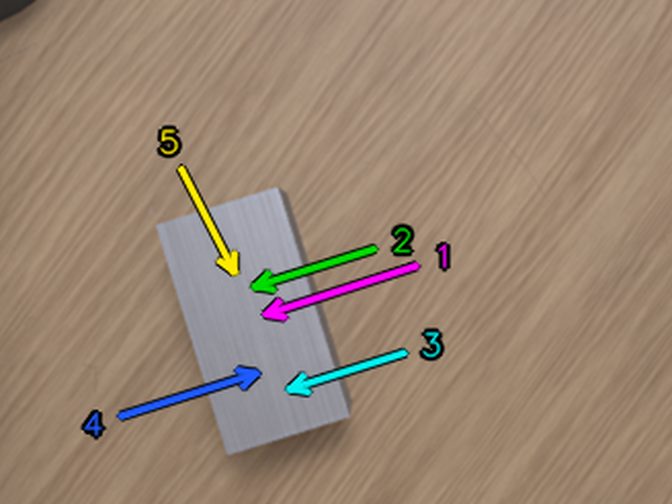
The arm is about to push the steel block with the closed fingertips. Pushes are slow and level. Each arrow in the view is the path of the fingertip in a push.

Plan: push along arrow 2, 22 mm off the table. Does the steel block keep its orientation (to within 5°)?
No.

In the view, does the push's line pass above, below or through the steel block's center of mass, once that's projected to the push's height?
Above it

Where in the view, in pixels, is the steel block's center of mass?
[259, 317]

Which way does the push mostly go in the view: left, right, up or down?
left

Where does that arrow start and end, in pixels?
From [374, 249] to [255, 286]
